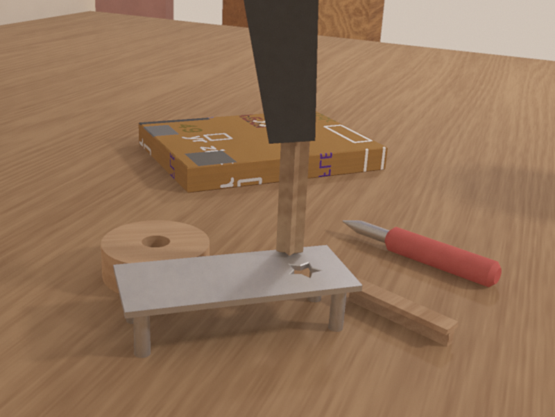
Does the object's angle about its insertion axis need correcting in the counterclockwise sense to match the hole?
Yes.

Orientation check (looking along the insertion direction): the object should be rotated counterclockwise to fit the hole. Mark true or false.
True

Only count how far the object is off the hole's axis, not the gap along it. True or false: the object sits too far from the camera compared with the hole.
True

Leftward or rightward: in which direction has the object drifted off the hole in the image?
Leftward
